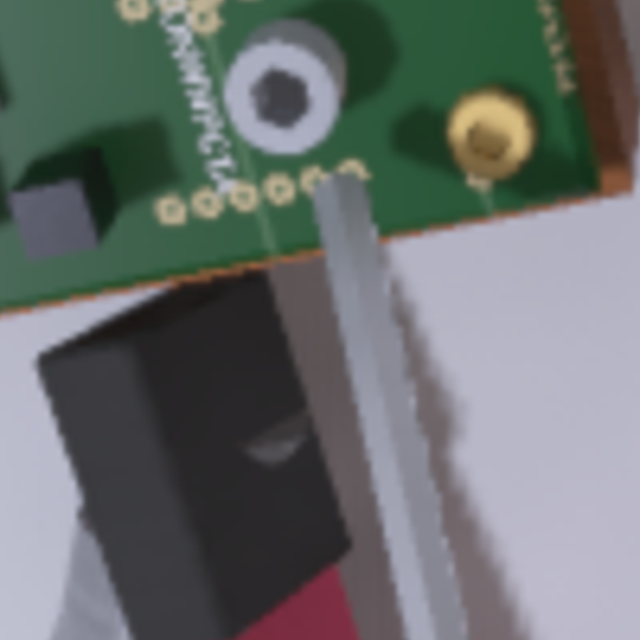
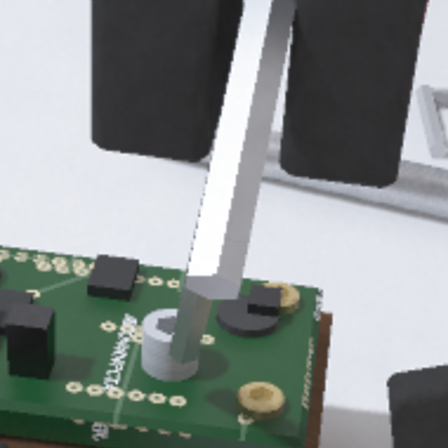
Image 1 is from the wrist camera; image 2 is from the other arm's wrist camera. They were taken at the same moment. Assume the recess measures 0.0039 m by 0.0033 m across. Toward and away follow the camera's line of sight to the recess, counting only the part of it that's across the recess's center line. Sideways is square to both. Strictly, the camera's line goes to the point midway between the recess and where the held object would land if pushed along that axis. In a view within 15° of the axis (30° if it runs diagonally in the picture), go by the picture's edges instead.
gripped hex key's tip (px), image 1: (339, 190)
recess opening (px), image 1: (280, 98)
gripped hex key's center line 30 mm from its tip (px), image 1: (429, 595)
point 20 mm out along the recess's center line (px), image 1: (229, 207)
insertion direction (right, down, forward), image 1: [0.00, -0.54, 0.84]
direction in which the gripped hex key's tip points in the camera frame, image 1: [-0.23, -0.86, 0.46]
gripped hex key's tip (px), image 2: (183, 350)
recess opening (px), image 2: (171, 325)
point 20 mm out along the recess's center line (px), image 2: (179, 164)
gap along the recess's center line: 1.0 mm
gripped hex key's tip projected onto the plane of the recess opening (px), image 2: (183, 357)
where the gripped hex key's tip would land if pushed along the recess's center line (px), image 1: (341, 185)
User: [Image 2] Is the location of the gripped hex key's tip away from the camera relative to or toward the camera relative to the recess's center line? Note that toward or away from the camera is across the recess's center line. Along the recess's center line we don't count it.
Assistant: toward
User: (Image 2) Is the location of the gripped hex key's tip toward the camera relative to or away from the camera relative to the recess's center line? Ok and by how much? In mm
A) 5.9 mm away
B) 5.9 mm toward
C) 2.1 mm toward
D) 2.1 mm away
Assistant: B
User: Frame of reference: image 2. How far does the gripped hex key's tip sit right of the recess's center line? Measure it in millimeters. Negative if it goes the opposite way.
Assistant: 1.4
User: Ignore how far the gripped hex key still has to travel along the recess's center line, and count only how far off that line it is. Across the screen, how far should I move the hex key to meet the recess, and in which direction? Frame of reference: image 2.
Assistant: 1.4 mm to the left
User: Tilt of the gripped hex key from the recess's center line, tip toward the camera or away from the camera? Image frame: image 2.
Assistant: away
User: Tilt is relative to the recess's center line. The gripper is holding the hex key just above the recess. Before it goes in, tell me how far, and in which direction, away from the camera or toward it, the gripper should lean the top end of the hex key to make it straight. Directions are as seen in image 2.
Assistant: 32 degrees, away from the camera
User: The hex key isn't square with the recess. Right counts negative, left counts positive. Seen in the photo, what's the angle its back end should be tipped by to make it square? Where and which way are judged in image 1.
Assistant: 25°
